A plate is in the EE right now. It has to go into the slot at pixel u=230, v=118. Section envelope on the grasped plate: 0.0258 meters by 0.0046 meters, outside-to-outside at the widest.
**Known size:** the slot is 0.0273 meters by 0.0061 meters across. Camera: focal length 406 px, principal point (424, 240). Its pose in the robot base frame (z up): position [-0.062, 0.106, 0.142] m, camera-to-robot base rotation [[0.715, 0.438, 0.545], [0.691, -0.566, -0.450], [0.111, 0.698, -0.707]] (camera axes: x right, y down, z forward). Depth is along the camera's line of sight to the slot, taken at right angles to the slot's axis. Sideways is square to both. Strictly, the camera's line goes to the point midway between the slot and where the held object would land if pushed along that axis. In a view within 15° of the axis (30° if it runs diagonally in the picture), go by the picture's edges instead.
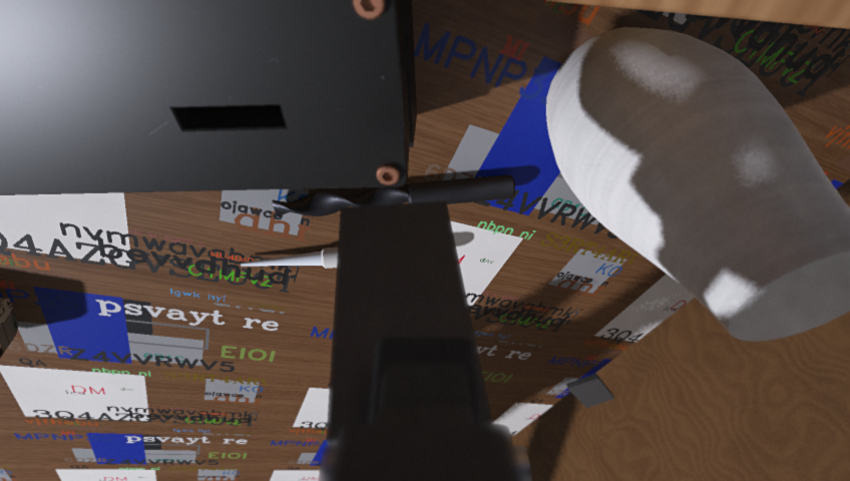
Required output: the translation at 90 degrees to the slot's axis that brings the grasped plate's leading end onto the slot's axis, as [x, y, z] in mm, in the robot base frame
[-40.4, -19.1, -4.7]
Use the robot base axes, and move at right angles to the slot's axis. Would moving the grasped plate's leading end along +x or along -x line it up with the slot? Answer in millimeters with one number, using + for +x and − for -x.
-40.4
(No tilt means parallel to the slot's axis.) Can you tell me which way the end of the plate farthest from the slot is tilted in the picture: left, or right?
Right
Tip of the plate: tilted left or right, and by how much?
Left by 6°
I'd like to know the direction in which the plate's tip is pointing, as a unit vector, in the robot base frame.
[-0.02, 0.03, -1.00]
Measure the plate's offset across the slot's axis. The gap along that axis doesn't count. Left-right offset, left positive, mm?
-44.5 mm
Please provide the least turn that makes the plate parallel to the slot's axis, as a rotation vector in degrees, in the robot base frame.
[3, -5, 0]
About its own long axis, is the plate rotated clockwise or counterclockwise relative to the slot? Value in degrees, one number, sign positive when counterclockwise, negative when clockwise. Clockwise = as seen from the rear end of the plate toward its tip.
-2
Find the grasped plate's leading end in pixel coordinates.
(394, 210)
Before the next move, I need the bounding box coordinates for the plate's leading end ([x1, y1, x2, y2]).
[340, 200, 446, 221]
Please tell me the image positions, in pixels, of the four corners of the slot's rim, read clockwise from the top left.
(172, 108), (279, 105), (285, 127), (183, 130)
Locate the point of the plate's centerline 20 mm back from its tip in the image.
(399, 273)
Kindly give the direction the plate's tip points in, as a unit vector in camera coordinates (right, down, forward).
[-0.10, -0.72, 0.68]
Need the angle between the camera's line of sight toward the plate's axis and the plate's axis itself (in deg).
42
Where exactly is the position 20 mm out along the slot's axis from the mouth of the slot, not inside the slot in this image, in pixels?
(199, 162)
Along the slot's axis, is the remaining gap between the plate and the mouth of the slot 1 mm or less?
No
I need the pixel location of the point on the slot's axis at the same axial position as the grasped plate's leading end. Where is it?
(199, 161)
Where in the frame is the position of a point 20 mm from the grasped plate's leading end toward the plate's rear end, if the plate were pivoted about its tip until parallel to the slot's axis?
(389, 272)
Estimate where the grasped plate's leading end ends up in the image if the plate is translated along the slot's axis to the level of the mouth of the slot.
(398, 165)
